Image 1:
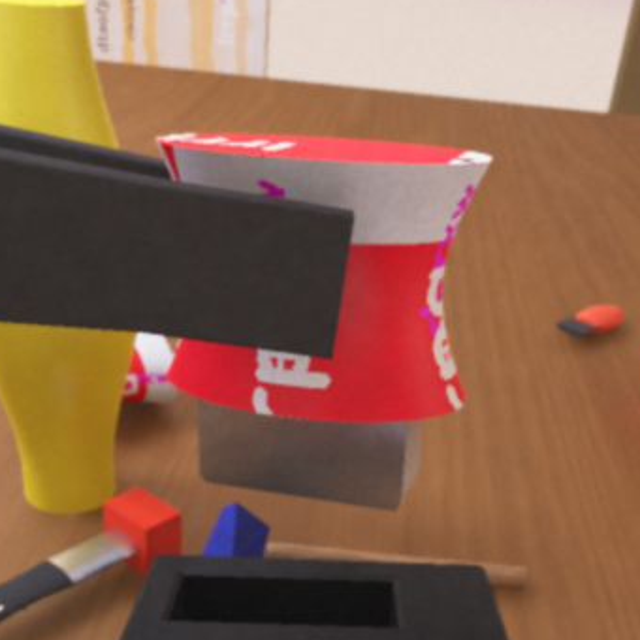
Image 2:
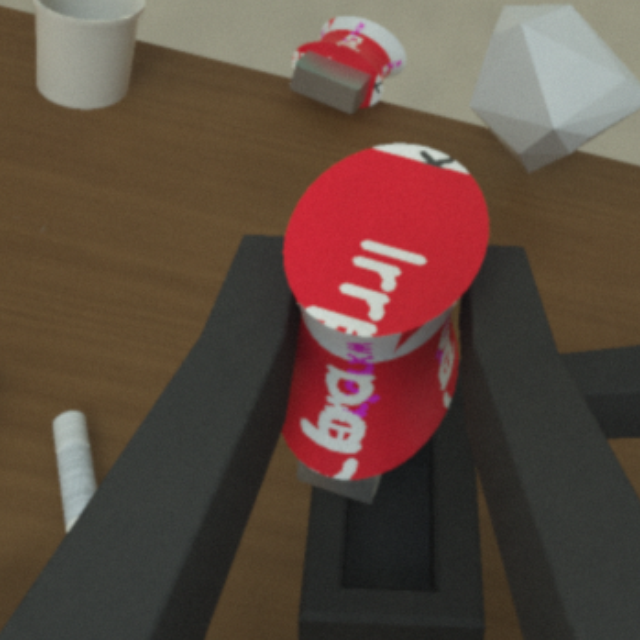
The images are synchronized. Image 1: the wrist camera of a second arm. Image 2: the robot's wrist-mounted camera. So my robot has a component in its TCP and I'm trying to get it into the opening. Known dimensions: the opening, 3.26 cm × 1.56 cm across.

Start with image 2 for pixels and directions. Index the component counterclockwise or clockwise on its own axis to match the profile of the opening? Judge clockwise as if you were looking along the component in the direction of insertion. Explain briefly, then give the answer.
Across its leading end, its midline runs from (329, 412) to (394, 433)
Matched to the opening, that would run from (327, 419) to (395, 425)
So it's rolled about 15° clockwise
Answer: counterclockwise
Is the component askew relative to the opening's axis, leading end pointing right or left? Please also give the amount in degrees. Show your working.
Leading end at (361, 422)
30 mm back along its center line: (379, 301)
If it were straight, that would be at (365, 301)
The difference has a component of 13.8 px right
At about 6.4 px/mm, that's 13.8 / 6.4 = 2.2 mm
Its rear end leans asin(2.2 / 30) = 4° that way, so its leading end points left
Answer: 4° left
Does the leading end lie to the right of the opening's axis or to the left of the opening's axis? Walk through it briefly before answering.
Leading end at (361, 422), opening at (391, 495)
Gap along the axis ≈ 16.3 mm
Pushed straight in, it lands at (359, 478)
Its miss has a component of 32.0 px left
Scale that way ≈ 5.47 px/mm
Offset = 32.0 / 5.47 = 5.9 mm
Answer: left
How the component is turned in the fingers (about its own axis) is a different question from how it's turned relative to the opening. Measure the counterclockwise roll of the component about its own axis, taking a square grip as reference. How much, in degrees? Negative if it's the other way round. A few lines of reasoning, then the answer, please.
Across its leading end, its midline runs from (329, 412) to (394, 433)
Square in the fingers, that would run from (327, 419) to (395, 425)
So it's rolled about 15° clockwise
Answer: -15
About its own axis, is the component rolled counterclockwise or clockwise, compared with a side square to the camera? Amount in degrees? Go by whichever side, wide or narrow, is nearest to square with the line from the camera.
11° clockwise
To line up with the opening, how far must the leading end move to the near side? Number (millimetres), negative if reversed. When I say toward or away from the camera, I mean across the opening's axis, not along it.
3.0
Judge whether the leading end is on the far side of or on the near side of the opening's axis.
far side
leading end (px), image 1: (310, 480)
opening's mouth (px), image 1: (286, 596)
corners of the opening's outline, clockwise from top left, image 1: (183, 570), (393, 577), (399, 625), (166, 618)
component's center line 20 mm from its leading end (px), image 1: (314, 347)
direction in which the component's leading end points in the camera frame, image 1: [-0.04, 0.89, 0.45]
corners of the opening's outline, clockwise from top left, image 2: (353, 416), (432, 420), (435, 587), (341, 583)
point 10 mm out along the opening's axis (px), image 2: (393, 461)
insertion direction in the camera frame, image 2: [-0.04, 0.83, 0.55]
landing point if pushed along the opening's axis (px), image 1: (307, 580)
